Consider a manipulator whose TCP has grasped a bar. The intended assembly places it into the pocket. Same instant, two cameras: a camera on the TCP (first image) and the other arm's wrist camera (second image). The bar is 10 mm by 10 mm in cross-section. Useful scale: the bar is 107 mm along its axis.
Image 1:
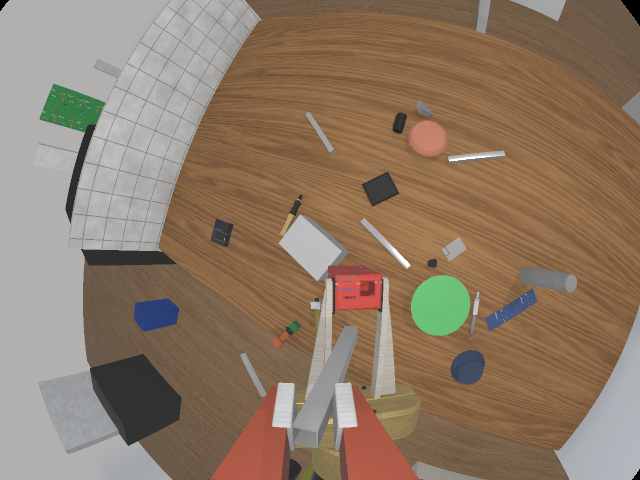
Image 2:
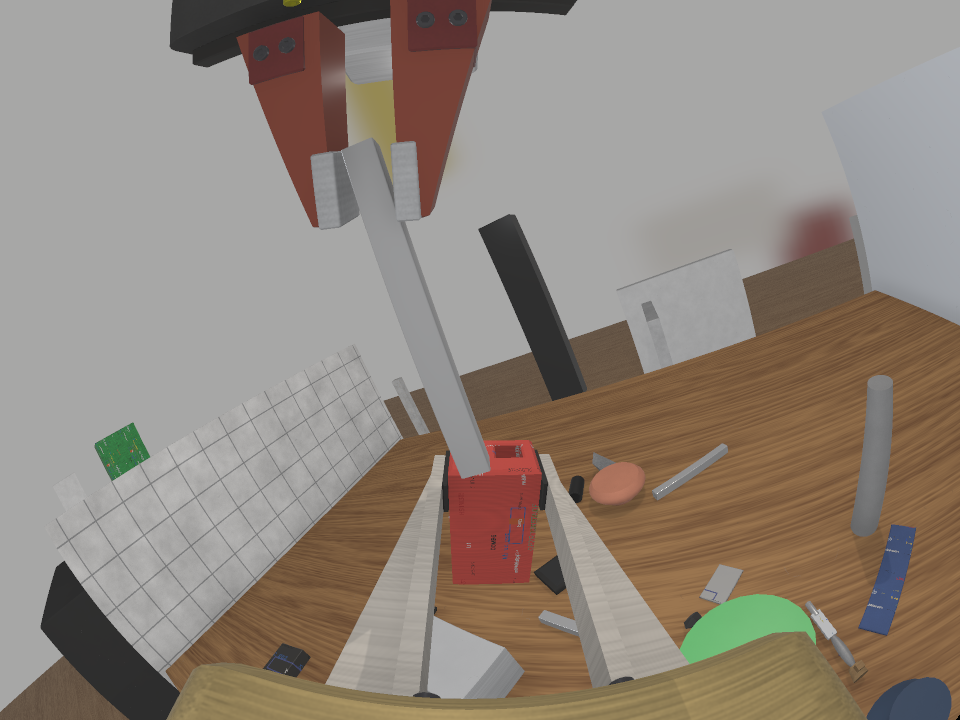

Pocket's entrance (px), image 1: [368, 288]
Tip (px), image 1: [350, 332]
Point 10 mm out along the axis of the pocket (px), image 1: [371, 291]
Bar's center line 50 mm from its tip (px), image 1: [337, 365]
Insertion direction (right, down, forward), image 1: [-0.04, -0.04, 1.00]
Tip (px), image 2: [475, 467]
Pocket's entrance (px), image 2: [508, 450]
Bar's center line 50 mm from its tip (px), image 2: [422, 327]
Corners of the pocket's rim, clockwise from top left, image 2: [494, 444], [520, 443], [523, 456], [496, 457]
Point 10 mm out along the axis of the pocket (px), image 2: [509, 429]
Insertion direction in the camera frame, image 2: [-0.01, 0.97, 0.24]
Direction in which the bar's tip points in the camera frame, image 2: [0.31, 0.92, 0.25]
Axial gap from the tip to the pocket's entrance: 11 mm
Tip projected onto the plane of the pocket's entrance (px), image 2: [475, 492]
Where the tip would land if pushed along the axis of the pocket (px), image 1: [348, 327]
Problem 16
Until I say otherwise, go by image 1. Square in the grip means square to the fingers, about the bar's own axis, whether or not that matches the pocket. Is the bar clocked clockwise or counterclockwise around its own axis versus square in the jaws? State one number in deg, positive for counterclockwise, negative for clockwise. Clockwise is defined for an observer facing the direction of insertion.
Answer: 0
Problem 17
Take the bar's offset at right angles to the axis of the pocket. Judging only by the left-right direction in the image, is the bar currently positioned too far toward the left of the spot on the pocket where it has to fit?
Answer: Yes
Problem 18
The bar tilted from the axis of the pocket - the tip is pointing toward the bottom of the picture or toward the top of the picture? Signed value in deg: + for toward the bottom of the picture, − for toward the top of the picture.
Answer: -1
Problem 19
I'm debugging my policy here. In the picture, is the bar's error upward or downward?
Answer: Downward
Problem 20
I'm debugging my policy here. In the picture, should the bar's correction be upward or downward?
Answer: Upward
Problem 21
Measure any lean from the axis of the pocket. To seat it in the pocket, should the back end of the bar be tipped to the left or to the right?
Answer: right
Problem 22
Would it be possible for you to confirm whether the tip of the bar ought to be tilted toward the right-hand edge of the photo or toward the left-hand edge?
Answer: It ought to be tilted toward the left-hand edge.
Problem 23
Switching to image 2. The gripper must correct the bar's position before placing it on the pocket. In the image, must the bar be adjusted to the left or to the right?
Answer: To the right
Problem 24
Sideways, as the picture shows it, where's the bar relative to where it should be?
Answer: Too far left
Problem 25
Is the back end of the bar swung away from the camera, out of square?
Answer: No
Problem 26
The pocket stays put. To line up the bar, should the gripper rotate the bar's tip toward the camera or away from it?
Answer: Rotate the tip 2° toward the camera.
